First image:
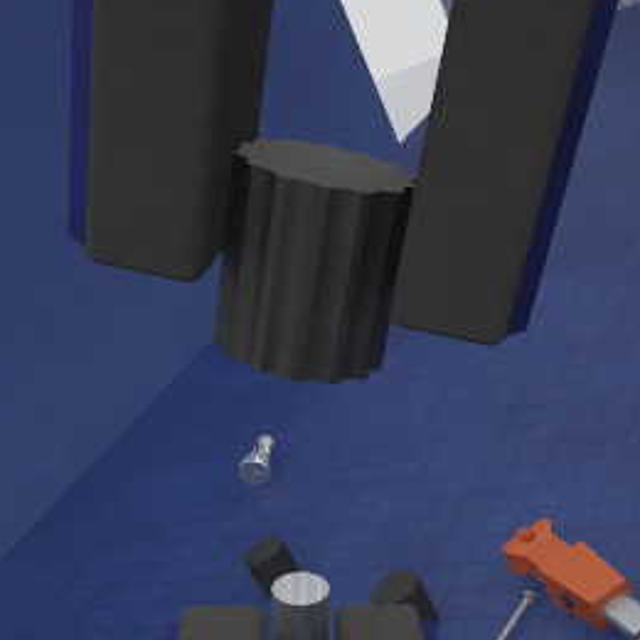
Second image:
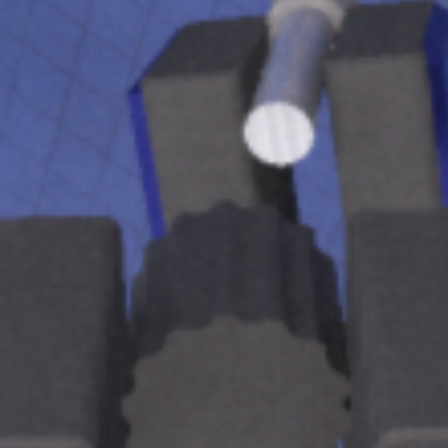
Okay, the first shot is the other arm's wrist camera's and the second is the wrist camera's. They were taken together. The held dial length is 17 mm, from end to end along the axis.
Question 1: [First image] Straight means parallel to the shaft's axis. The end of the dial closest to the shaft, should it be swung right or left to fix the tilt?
It should be swung right.
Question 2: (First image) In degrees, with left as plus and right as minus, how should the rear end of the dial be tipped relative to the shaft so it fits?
+9°
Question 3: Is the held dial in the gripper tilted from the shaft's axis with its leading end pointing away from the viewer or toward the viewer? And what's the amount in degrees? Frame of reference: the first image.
0°
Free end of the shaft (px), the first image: (300, 588)
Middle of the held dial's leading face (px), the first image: (299, 347)
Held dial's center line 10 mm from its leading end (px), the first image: (314, 246)
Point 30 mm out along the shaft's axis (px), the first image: (297, 335)
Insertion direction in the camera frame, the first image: [-0.03, 0.83, 0.55]
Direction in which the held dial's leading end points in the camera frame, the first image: [-0.18, 0.83, 0.54]
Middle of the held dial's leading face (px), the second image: (235, 292)
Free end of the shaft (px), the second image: (278, 133)
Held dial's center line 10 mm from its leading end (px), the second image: (236, 360)
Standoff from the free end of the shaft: 28.9 mm
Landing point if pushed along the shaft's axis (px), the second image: (280, 133)
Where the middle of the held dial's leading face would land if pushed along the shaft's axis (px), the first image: (301, 588)
